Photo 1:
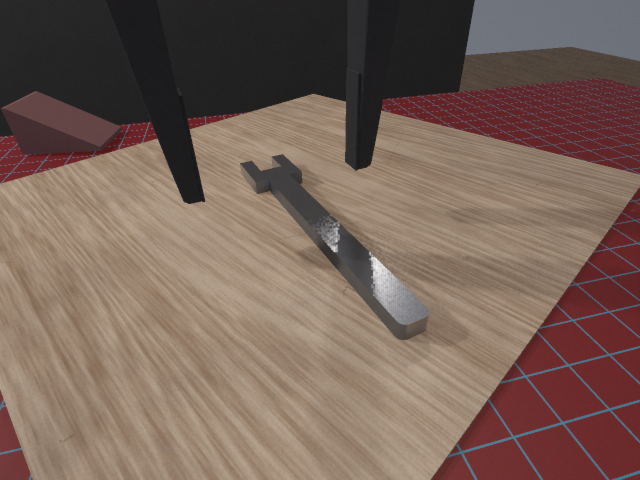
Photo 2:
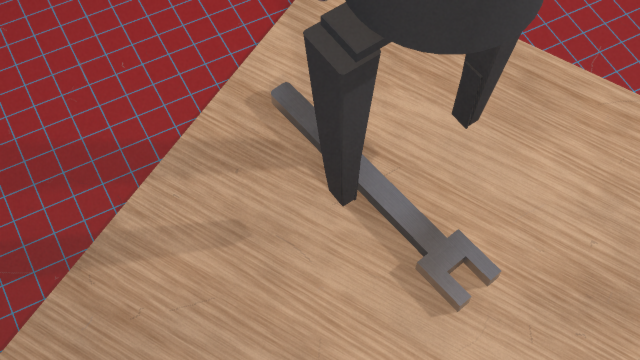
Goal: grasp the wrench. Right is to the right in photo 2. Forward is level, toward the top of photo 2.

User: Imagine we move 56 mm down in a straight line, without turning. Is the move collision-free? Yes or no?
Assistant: No
